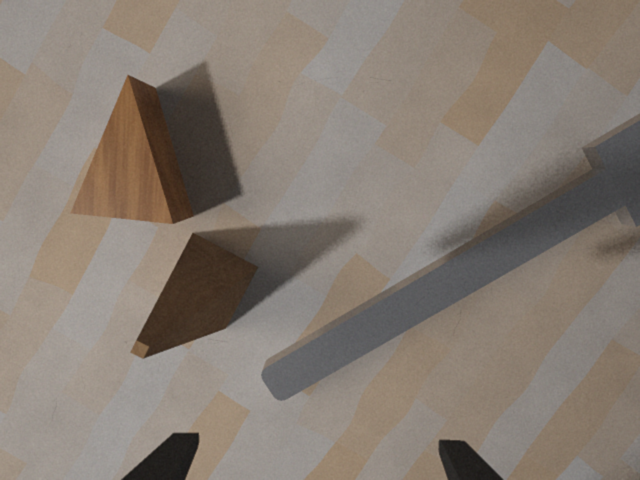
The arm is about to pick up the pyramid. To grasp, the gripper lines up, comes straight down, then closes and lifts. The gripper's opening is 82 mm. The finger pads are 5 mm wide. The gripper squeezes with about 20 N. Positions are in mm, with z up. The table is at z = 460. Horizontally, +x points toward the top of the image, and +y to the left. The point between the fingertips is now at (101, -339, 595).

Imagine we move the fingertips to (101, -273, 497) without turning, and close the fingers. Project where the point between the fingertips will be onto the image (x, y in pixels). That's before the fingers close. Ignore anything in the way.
(200, 337)

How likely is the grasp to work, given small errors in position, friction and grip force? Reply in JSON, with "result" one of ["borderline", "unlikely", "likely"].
{"result": "unlikely"}

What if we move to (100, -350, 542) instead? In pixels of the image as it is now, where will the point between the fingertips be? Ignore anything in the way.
(343, 376)

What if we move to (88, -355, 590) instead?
(362, 465)

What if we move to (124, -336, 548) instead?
(312, 329)
